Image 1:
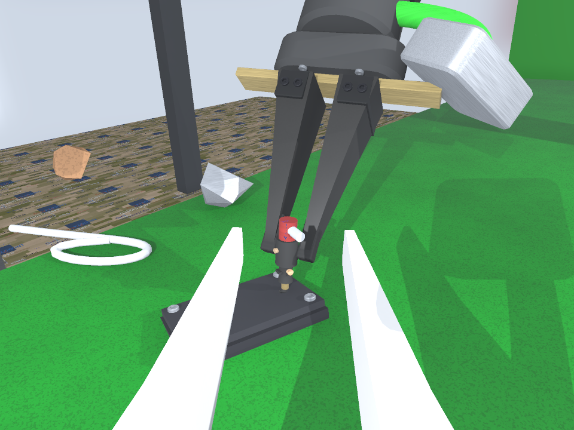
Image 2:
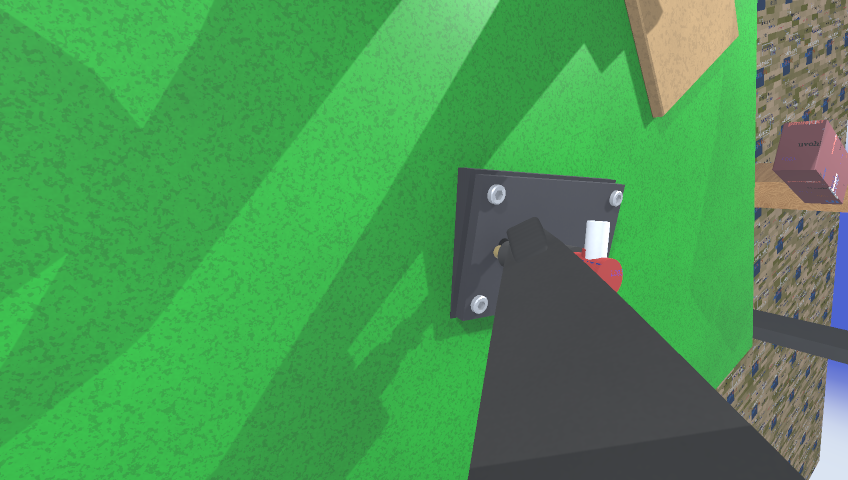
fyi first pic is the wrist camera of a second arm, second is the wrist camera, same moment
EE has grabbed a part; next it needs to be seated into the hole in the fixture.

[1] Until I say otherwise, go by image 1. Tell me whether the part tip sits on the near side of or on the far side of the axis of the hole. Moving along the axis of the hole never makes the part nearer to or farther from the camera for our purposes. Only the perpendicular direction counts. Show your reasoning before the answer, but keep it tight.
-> Image 1: leading end at (284, 287), hole at (282, 291)
Image 2: leading end at (498, 251), hole at (503, 245)
Let g be the gap along the axis, d the offset away from image 1's camera, and s the offset to the right in image 1
s ≈ 1.3 mm
In image 1 it looks 1.7 mm out along the axis: 0.89 g + 0.46 d = 1.7
In image 2 it looks 2.5 mm across the axis (down is positive): 0.99 d - 0.13 s = 2.5
Solving: g = 0.5 mm, d = 2.7 mm
Answer: Far side
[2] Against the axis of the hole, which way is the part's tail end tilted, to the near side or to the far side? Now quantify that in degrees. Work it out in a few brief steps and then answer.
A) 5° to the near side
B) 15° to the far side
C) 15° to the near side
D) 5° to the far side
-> Leading end at (284, 287)
30 mm back along its center line: (287, 239)
If it were straight, that would be at (279, 238)
The difference has a component of 1.6 px to the near side
At about 0.66 px/mm, that's 1.6 / 0.66 = 2.4 mm
Its tail end leans asin(2.4 / 30) = 5° that way, so its leading end points to the far side
Answer: A
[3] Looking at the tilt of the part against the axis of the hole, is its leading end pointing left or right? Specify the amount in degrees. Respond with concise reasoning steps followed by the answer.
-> Leading end at (284, 287)
30 mm back along its center line: (287, 239)
If it were straight, that would be at (279, 238)
The difference has a component of 7.9 px right
At about 1.85 px/mm, that's 7.9 / 1.85 = 4.3 mm
Its tail end leans asin(4.3 / 30) = 8° that way, so its leading end points left
Answer: Left, 8°
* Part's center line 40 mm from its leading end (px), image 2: (602, 277)
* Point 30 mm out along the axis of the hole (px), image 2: (580, 275)
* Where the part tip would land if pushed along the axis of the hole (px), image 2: (497, 251)
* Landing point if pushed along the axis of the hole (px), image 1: (285, 288)
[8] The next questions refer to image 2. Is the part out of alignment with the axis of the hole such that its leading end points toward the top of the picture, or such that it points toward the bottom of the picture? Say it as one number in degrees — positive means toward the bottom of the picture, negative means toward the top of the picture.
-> +6
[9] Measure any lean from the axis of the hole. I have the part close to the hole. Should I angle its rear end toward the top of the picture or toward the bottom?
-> Bottom
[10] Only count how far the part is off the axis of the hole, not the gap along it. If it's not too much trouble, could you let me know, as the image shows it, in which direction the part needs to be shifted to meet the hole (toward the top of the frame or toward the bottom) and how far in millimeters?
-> Toward the top of the frame, 2.6 mm
